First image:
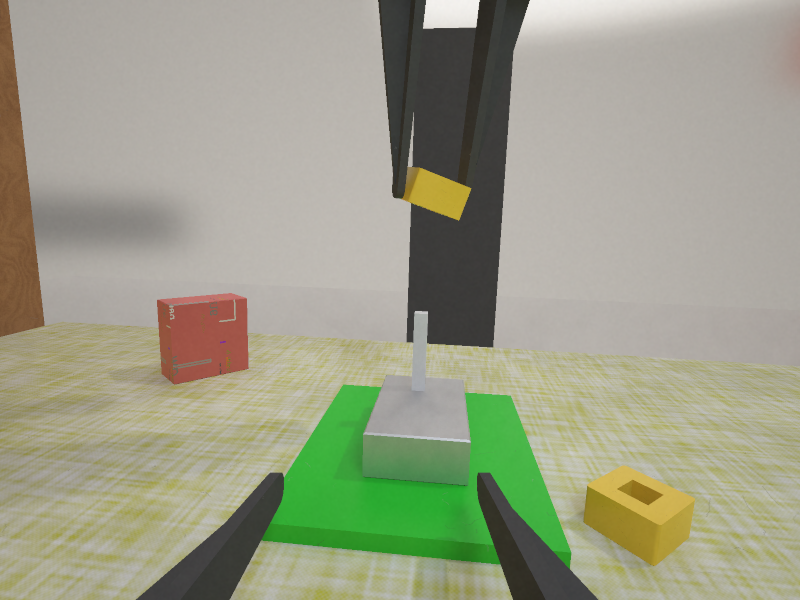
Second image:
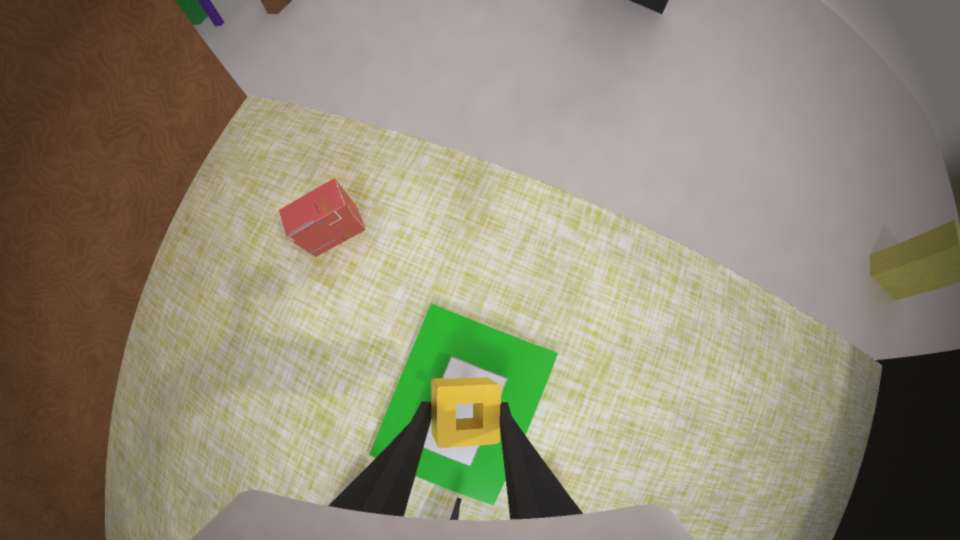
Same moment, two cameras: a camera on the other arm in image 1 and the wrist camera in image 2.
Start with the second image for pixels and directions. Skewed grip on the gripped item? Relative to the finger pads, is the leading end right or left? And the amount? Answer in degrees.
16.6 degrees left
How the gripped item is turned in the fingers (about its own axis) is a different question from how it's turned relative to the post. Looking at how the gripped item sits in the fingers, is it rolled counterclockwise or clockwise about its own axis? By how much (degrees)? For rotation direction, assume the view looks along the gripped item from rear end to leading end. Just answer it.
1.2 degrees clockwise
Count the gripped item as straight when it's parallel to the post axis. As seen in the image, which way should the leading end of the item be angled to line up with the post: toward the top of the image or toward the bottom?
bottom
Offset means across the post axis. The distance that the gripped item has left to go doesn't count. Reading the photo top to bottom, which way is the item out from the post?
Toward the top
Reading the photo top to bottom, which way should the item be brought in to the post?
Toward the bottom
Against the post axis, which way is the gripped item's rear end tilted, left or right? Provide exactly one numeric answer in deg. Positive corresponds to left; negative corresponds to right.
-16.6
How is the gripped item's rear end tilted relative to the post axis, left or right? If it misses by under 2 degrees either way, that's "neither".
Right
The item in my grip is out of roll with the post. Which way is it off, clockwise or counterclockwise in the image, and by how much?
Counterclockwise, by 21.9°.
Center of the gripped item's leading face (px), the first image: [425, 208]
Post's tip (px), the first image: [421, 312]
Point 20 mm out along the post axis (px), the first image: [422, 280]
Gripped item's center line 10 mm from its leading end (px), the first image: [431, 192]
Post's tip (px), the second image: [464, 397]
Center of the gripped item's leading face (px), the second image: [460, 406]
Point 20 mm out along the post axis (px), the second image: [462, 400]
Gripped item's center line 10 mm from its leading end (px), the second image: [465, 411]
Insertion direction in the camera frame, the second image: [0.00, 0.24, 0.97]
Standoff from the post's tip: 0.063 m
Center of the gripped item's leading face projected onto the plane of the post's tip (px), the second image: [465, 394]
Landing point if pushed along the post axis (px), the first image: [421, 311]
